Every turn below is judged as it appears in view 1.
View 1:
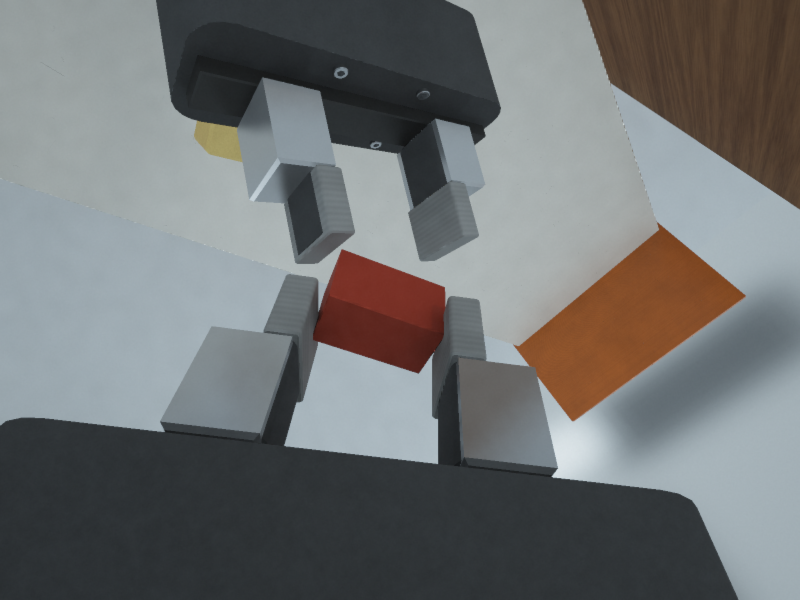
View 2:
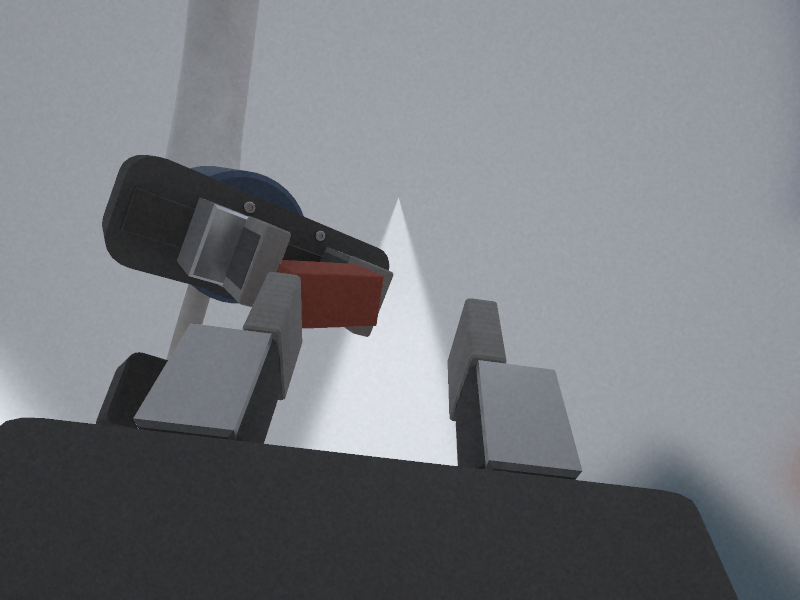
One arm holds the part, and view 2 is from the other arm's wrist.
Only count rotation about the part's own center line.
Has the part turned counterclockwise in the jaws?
No
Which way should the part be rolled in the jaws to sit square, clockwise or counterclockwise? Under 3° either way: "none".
Counterclockwise
